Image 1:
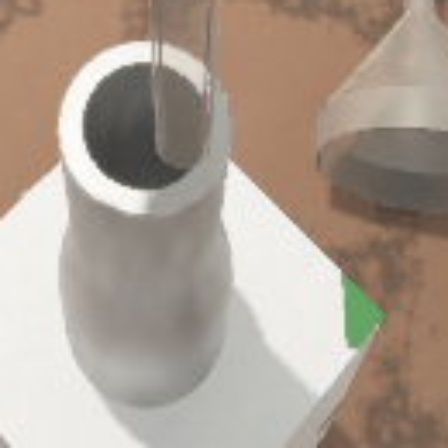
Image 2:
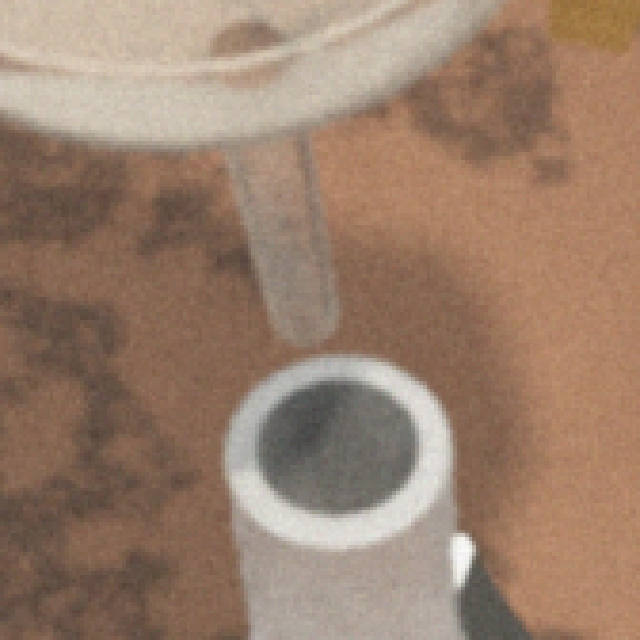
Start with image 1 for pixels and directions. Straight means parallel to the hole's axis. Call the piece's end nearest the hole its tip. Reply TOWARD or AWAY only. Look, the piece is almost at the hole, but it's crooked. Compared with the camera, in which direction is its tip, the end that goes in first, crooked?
TOWARD

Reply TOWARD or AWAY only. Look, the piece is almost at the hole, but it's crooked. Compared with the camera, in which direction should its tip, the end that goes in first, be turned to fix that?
AWAY

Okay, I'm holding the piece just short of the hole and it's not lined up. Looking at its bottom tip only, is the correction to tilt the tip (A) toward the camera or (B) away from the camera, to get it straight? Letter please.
B

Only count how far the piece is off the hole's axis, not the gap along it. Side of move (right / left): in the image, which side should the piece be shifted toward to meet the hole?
Left

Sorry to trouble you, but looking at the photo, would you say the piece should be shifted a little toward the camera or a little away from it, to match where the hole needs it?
away
